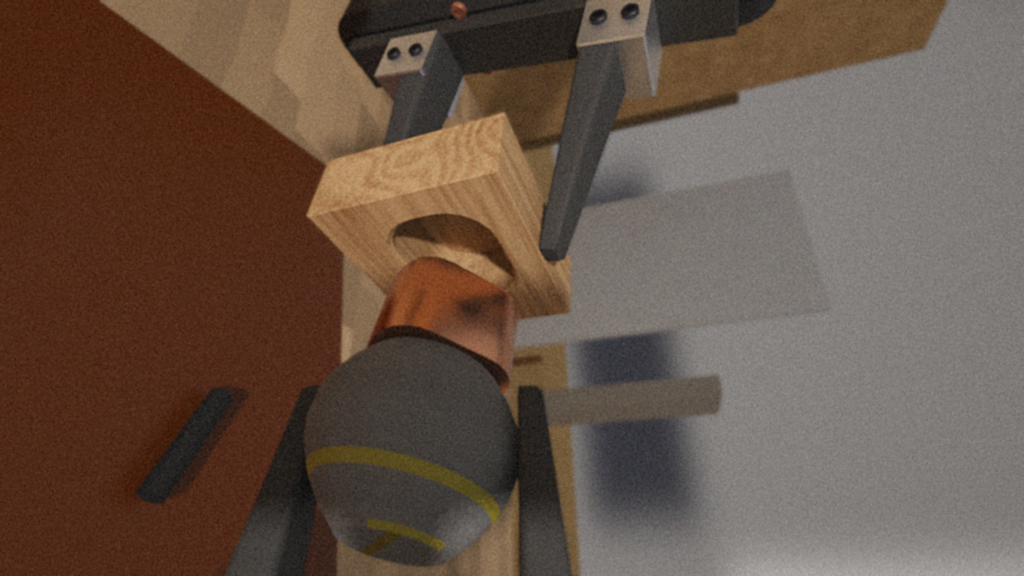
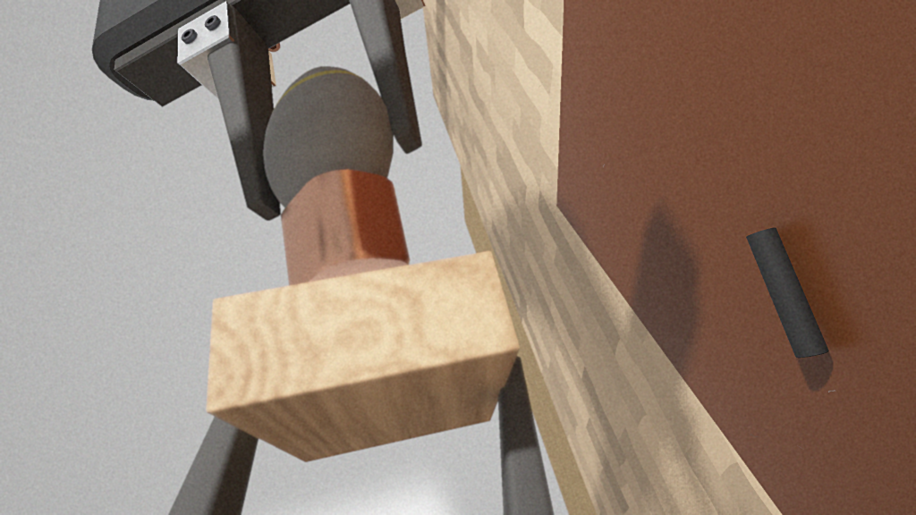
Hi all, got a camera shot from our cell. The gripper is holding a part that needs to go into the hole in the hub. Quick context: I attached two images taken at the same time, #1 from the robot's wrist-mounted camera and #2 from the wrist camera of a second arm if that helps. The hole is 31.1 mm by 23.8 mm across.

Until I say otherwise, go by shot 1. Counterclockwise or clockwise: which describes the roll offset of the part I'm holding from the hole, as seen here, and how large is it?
Counterclockwise, 38°.

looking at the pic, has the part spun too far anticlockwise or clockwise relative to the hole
anticlockwise

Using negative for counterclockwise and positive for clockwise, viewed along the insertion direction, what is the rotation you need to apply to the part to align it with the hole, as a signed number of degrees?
+38°

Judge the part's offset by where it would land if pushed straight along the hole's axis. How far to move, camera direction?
2.0 mm away from the camera.

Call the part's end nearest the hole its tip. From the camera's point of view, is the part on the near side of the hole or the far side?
The near side.

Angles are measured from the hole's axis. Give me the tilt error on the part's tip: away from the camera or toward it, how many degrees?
Away from the camera, 10°

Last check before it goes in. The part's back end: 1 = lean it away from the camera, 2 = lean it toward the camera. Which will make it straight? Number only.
1

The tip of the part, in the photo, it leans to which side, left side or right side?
right

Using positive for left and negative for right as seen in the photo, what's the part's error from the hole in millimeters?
-1.3 mm

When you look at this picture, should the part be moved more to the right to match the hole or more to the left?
left

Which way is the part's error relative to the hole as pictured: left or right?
Right

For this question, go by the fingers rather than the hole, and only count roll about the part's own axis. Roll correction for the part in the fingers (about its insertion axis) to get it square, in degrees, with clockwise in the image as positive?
-32°

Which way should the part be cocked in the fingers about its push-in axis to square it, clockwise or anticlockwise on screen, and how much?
anticlockwise, 32°

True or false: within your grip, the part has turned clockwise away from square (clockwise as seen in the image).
True
